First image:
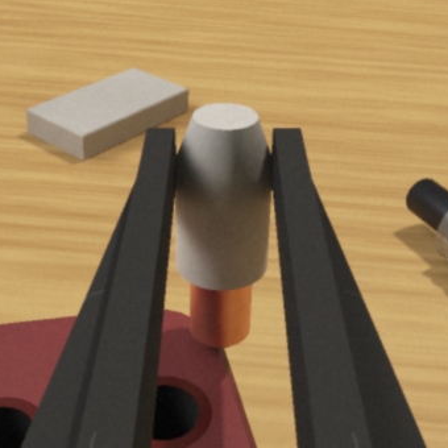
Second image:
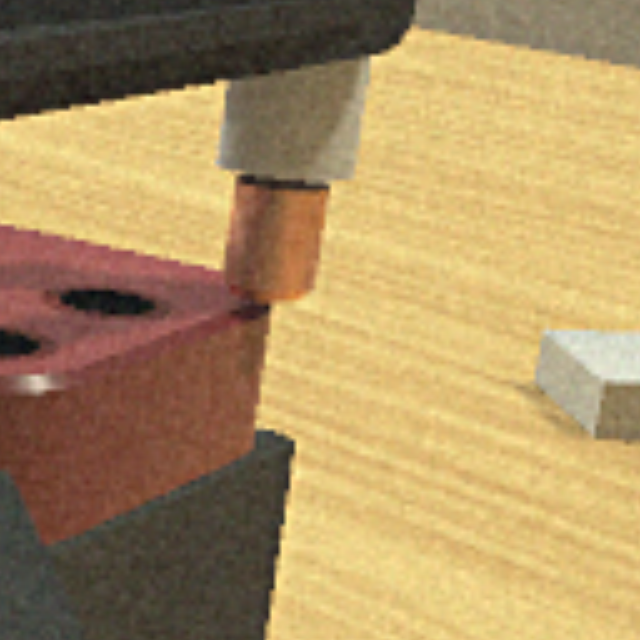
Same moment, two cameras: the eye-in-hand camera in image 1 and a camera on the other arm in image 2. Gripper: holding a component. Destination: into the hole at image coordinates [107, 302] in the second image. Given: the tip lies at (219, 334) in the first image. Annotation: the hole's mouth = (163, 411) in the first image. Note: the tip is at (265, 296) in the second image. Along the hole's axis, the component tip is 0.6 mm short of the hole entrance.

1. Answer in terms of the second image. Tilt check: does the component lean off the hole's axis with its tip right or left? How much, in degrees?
0°

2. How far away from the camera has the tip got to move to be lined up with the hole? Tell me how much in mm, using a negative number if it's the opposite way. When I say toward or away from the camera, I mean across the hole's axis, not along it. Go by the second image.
-7

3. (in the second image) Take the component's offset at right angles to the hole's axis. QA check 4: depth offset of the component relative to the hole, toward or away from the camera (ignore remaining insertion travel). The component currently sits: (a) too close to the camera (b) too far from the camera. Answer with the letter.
b

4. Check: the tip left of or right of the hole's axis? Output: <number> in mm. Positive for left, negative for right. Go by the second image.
-16

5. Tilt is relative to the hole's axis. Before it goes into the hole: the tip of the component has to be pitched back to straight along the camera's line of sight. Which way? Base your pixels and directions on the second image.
Away from the lens

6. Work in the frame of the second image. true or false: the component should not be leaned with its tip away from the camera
false

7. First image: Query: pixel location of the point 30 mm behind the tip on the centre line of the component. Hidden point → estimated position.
(224, 171)

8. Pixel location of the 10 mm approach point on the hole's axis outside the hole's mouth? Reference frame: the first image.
(165, 360)

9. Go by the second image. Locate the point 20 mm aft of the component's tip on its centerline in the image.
(292, 114)

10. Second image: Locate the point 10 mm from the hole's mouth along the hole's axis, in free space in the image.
(117, 212)

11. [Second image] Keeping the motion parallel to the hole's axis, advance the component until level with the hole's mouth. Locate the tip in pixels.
(265, 301)

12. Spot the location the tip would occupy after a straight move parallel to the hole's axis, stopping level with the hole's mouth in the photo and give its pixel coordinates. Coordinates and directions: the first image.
(219, 336)

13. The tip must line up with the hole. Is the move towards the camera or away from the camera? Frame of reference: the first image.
Towards

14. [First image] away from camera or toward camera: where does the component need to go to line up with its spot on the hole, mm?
toward camera, 16 mm

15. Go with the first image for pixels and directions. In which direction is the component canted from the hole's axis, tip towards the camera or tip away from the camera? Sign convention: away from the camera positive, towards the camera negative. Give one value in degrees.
-2

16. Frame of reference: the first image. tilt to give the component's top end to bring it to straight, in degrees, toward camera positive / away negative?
+2°
